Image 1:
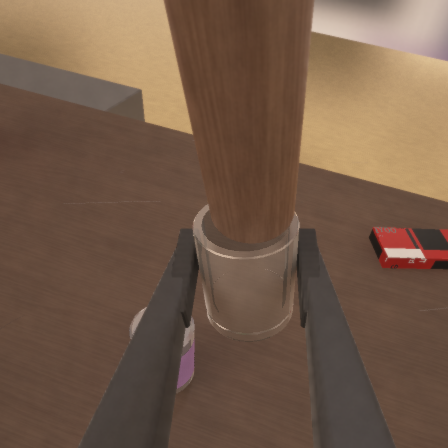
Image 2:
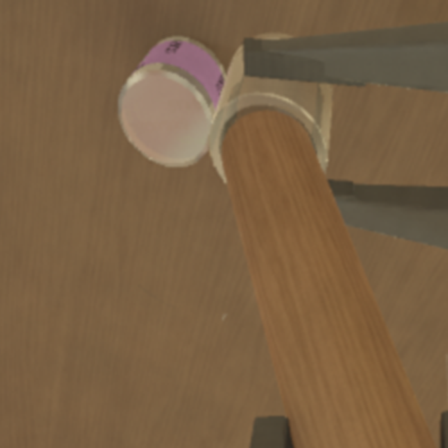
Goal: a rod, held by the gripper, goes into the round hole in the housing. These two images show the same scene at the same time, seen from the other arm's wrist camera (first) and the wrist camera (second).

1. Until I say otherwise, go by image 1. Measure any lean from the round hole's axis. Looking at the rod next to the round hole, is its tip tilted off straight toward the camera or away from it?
Its tip is tilted off away from the camera.
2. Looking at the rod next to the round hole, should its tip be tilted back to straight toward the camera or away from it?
Its tip should be tilted back toward the camera.
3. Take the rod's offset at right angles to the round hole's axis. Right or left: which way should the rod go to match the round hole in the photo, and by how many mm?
Left, 2.0 mm
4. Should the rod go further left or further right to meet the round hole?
left
